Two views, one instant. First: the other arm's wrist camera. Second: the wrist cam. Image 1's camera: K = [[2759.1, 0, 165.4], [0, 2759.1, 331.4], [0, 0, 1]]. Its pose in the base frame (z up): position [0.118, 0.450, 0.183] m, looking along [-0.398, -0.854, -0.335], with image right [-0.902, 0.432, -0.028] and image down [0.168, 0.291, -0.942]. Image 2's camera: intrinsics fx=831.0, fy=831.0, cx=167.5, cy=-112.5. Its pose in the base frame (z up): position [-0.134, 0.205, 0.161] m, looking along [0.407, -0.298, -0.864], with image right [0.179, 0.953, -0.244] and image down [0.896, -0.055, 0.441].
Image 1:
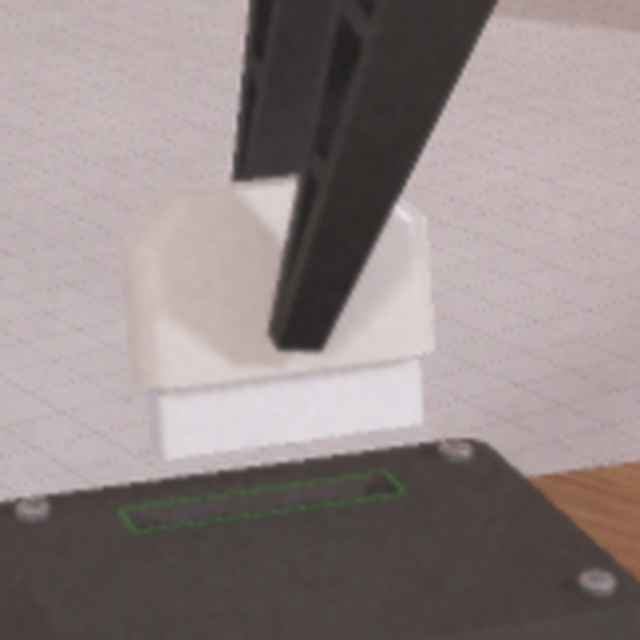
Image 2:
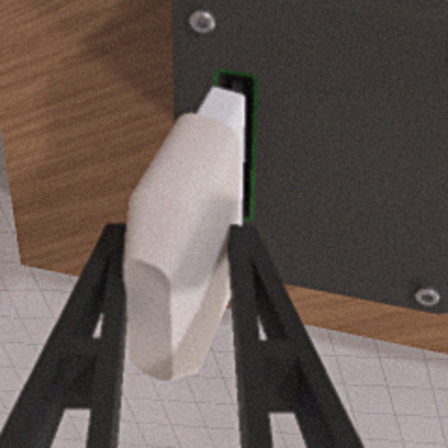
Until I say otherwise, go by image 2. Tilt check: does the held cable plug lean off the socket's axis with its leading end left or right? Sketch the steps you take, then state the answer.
Leading end at (227, 165)
30 mm back along its center line: (155, 310)
If it were straight, that would be at (188, 319)
The difference has a component of 35.2 px left
At about 7.05 px/mm, that's 35.2 / 7.05 = 5.0 mm
Its back end leans asin(5.0 / 30) = 10° that way, so its leading end points right
Final answer: Right
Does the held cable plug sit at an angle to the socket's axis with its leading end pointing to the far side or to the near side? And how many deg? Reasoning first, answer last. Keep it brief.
If it were straight, the held cable plug would be seen about 46° from end-on
It's seen about 49° from end-on
Its back end leans 49 - 46 = 3° to the far side, so its leading end points to the near side
Final answer: 3° to the near side
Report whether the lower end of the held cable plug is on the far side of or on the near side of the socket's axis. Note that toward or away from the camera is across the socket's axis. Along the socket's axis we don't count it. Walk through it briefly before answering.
Image 2: leading end at (227, 165), socket at (234, 148)
Image 1: leading end at (289, 439), socket at (262, 501)
Let g be the gap along the axis, d the offset away from image 2's camera, and s the offset to the right in image 2
s ≈ -0.5 mm
In image 2 it looks 3.1 mm out along the axis: 0.71 g + 0.71 d = 3.1
In image 1 it looks 3.4 mm across the axis (right is positive): -0.99 d + 0.14 s = 3.4
Solving: g = 7.9 mm, d = -3.5 mm
Final answer: Near side
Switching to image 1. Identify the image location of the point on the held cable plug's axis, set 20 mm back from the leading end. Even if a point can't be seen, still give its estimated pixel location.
(277, 280)
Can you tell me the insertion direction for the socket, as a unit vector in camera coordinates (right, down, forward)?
[0.03, 0.94, 0.33]
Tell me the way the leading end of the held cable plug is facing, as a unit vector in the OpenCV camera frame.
[0.08, 0.98, 0.18]
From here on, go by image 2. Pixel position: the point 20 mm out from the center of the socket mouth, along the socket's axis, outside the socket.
(213, 236)
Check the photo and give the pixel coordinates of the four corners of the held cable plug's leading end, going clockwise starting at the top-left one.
(211, 85), (245, 94), (241, 239), (211, 228)
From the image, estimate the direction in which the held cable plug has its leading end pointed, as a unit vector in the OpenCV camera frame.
[0.40, -0.42, 0.81]
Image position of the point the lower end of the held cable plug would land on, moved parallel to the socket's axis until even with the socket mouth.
(235, 134)
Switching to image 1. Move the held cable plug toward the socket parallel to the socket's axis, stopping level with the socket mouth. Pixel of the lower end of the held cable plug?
(289, 497)
